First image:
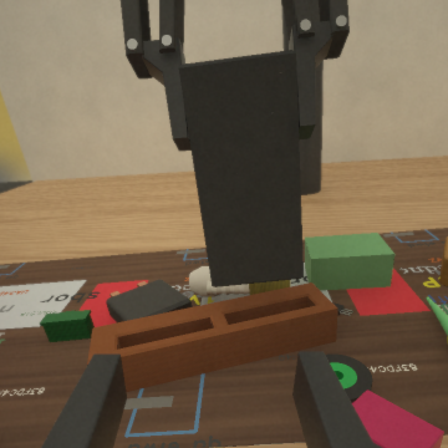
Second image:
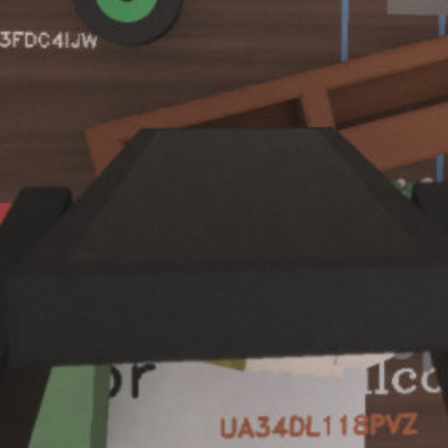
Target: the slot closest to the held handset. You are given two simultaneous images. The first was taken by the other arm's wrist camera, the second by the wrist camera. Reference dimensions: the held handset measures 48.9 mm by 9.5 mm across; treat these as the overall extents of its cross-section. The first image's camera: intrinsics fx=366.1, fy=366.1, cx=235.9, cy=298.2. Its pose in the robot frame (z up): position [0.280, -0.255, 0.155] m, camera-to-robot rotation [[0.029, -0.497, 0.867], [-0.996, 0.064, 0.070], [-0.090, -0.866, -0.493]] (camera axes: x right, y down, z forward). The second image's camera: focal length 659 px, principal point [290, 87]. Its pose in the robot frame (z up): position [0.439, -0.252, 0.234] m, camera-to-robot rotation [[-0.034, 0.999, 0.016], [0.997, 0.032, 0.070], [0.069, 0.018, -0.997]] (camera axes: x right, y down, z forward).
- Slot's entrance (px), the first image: [269, 308]
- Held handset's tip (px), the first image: [257, 280]
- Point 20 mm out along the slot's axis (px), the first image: [268, 277]
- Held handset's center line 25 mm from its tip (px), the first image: [253, 235]
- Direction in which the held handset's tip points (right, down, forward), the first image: [0.11, 0.90, 0.43]
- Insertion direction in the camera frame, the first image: [0.09, 0.87, 0.49]
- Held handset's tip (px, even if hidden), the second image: [238, 144]
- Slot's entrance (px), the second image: [217, 140]
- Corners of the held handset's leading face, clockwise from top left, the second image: [147, 132], [327, 131], [327, 156], [147, 158]
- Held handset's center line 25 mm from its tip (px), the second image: [239, 165]
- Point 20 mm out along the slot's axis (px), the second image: [214, 148]
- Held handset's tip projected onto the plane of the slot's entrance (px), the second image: [239, 137]
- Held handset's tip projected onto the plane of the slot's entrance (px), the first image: [259, 310]
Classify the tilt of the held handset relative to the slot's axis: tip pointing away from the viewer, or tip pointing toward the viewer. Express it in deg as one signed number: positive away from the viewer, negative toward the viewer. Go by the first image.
-4.1
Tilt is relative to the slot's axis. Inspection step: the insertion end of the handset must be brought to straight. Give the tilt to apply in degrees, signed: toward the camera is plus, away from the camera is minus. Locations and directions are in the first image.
-4.1°
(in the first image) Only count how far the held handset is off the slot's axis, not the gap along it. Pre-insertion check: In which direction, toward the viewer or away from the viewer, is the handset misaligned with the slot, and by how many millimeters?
Toward the viewer, 1 mm
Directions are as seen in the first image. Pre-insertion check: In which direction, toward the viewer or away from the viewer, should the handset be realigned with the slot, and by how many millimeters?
Away from the viewer, 1 mm
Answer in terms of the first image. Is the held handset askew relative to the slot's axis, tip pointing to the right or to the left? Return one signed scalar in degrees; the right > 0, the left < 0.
+1.3
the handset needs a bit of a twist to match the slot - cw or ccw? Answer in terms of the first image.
ccw
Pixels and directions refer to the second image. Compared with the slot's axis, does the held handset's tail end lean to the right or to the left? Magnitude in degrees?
1.2° right
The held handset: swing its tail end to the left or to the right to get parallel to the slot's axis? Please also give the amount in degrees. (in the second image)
1.2° left
